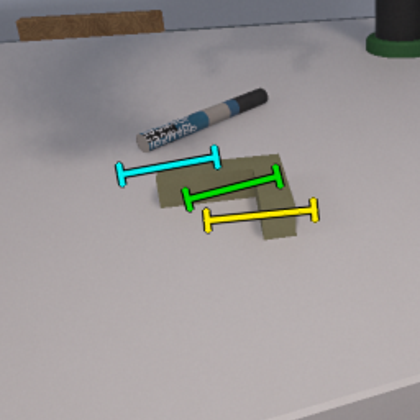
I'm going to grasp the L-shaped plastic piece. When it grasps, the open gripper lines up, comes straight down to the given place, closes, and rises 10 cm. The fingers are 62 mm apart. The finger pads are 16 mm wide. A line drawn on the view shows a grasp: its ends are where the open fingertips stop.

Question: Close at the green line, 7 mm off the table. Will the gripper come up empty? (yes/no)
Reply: yes
